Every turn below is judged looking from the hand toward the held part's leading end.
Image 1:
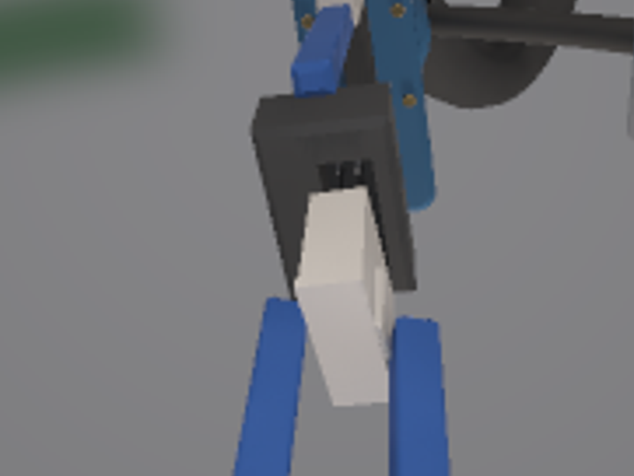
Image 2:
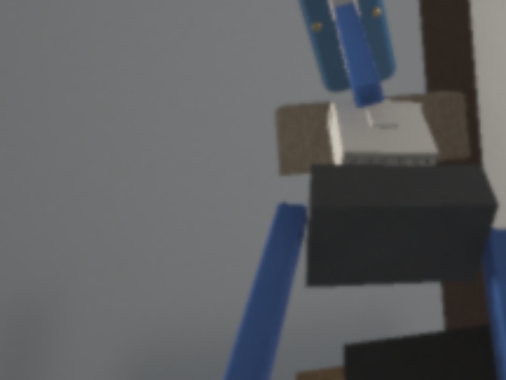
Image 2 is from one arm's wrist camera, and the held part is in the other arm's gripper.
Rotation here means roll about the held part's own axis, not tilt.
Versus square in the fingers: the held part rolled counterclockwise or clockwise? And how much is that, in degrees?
Counterclockwise, 20 degrees
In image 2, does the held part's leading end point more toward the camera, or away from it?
Toward
